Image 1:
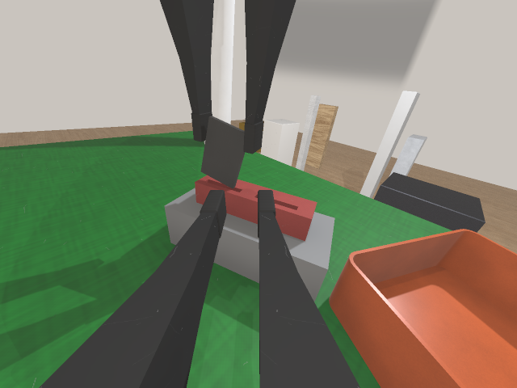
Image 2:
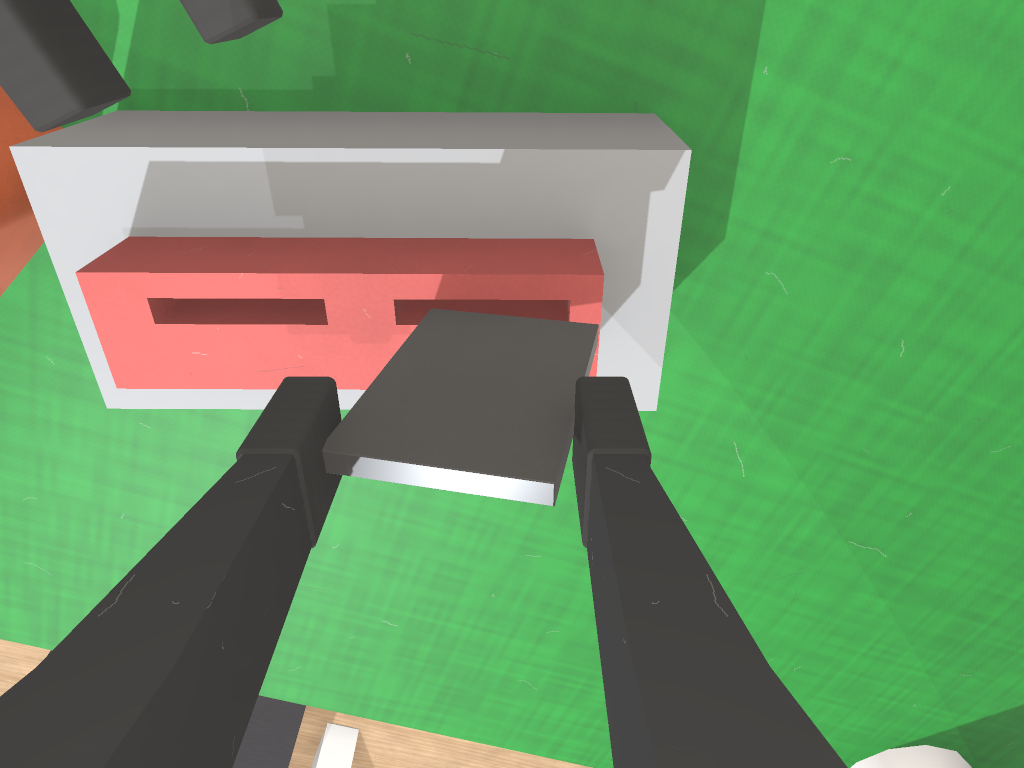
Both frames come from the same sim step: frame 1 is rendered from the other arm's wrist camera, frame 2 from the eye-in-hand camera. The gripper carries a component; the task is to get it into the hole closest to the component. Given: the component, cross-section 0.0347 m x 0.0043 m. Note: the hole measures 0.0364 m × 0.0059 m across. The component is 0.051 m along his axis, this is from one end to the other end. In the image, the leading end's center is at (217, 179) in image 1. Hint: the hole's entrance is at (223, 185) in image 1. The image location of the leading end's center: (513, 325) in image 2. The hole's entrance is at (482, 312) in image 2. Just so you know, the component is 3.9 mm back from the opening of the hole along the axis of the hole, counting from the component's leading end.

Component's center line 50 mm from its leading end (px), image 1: (229, 125)
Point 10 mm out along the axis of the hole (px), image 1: (223, 175)
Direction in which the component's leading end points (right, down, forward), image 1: [-0.30, 0.78, 0.55]
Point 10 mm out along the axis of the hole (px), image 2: (480, 334)
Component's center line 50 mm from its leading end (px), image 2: (434, 475)
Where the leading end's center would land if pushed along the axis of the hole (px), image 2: (513, 317)
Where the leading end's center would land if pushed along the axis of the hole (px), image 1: (217, 183)
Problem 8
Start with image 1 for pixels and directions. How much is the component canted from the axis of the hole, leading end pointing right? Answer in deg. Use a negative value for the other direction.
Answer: -10
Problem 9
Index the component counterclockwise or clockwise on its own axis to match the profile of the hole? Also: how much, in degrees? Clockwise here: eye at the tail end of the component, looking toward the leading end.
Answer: 0 degrees
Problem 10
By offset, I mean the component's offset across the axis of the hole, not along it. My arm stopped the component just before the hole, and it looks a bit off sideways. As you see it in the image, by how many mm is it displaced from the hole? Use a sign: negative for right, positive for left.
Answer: +4.9 mm
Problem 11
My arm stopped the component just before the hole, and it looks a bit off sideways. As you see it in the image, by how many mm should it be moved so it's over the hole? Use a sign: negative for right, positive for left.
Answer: -4.9 mm
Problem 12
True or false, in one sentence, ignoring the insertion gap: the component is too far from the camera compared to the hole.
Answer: True, it is too far from the camera.
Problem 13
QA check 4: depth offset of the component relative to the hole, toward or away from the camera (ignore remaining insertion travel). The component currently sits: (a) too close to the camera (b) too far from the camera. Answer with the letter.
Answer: b
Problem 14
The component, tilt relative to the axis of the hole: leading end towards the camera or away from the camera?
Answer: Away
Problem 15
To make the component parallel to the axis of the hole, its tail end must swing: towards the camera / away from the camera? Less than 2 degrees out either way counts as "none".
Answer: Away
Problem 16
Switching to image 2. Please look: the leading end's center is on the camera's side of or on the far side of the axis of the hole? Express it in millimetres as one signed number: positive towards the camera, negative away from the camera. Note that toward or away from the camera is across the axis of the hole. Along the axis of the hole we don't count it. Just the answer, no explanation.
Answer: -0.6
